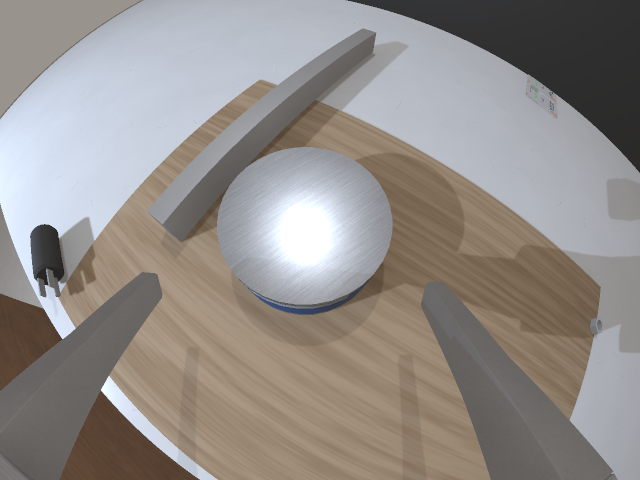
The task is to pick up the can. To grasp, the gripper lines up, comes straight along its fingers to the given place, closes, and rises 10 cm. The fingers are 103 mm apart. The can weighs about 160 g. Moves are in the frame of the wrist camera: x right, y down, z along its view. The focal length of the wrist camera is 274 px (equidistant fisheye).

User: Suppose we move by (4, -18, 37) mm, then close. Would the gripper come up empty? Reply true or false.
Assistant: false

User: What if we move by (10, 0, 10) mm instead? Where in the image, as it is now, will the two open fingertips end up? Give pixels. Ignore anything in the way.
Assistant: (191, 282) and (436, 288)

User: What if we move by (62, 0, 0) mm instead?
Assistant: (313, 290) and (537, 283)

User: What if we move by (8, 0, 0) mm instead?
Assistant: (175, 285) and (441, 292)

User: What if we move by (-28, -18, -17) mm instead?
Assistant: (83, 240) and (357, 248)
